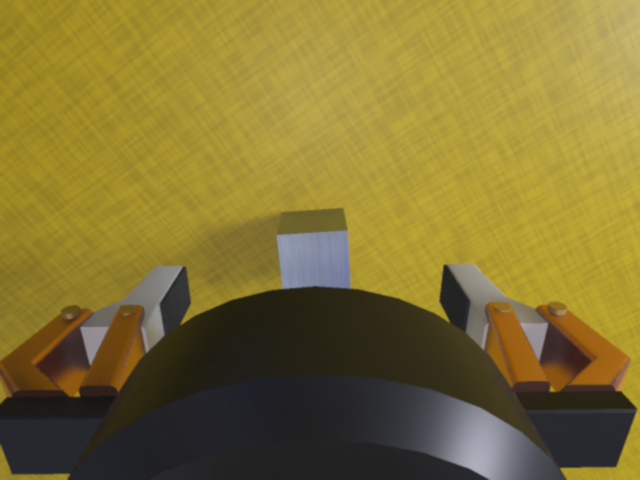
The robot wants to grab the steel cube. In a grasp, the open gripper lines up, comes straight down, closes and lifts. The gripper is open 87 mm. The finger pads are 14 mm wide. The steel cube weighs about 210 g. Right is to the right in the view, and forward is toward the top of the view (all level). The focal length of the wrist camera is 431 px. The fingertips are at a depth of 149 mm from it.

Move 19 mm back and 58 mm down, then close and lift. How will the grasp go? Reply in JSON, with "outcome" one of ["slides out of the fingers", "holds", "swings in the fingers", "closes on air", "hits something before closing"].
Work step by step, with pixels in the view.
Open fingertips: (226, 261) and (405, 260)
Their height above the table: 10 mm
Way in: clear.
The fingers overlap it by 21 mm from their tips.
Width at the pads: 30 mm
Once gripped, the pads press on it head-on.
Weight: about 210 g
Center of mass: (314, 250), 10 mm horizontally from the middle of where it's gripped
The pads can hold that.
Answer: {"outcome": "holds"}
